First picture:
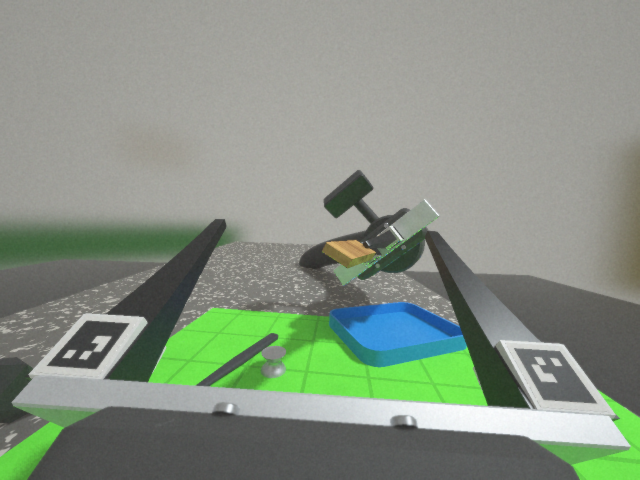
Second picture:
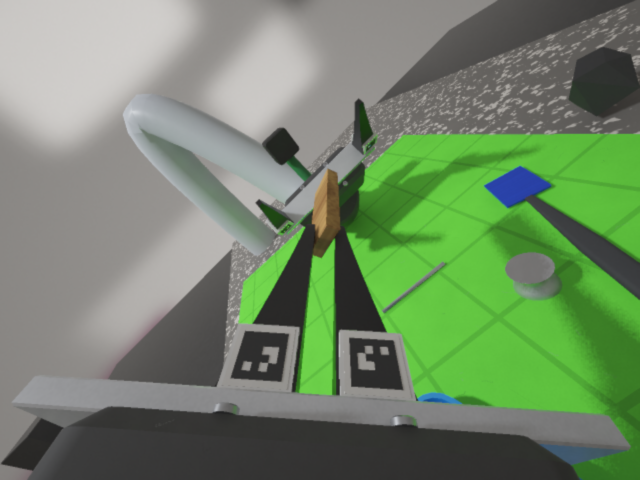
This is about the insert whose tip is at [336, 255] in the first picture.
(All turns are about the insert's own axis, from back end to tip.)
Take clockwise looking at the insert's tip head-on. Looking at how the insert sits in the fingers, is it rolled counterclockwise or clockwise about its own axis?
Counterclockwise
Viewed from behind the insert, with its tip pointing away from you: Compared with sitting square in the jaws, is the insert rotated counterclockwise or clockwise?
Clockwise
